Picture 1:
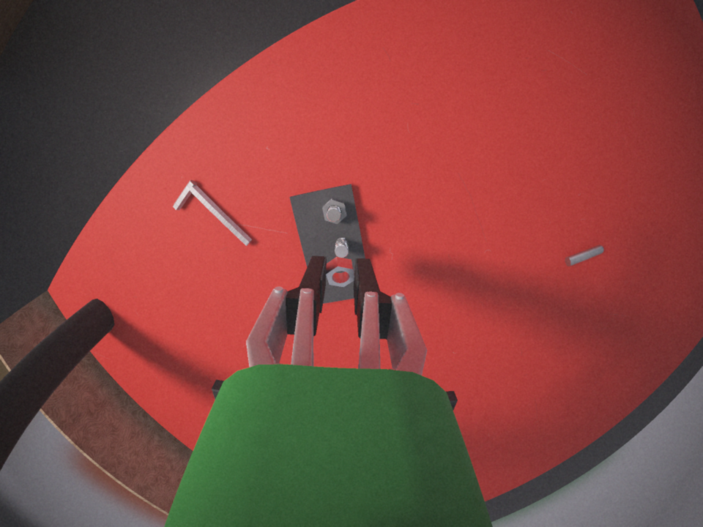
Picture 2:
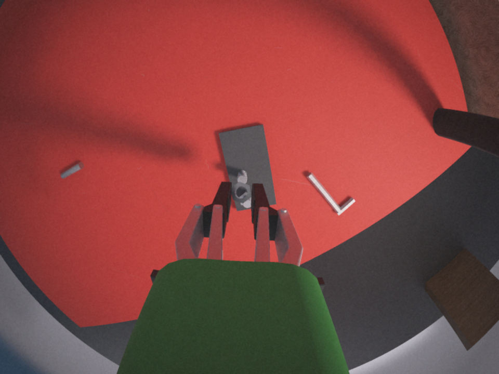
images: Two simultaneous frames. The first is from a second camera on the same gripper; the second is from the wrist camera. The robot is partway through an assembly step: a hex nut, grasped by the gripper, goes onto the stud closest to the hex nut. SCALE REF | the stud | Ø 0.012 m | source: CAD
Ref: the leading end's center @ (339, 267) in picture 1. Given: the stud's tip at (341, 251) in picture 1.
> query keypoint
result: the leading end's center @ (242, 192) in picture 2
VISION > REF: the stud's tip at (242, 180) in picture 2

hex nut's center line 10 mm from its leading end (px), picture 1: (340, 276)
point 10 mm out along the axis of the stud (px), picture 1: (341, 255)
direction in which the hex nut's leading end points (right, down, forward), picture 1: [-0.11, -0.68, 0.73]
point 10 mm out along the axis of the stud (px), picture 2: (241, 183)
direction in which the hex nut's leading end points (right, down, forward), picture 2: [0.06, 0.03, 1.00]
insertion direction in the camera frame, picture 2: [-0.02, -0.35, 0.94]
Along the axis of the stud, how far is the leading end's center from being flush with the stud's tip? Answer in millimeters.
Hard to tell from this far: roughly 33 to 59 mm. A closer look would settle it.
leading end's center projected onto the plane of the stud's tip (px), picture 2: (242, 180)
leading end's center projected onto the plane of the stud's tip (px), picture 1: (340, 251)
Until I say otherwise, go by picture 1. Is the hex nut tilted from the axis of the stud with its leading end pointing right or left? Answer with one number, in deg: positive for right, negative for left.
-6
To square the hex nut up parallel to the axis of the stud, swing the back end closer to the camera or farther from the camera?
closer
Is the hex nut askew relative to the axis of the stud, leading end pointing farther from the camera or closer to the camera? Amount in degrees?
22° closer
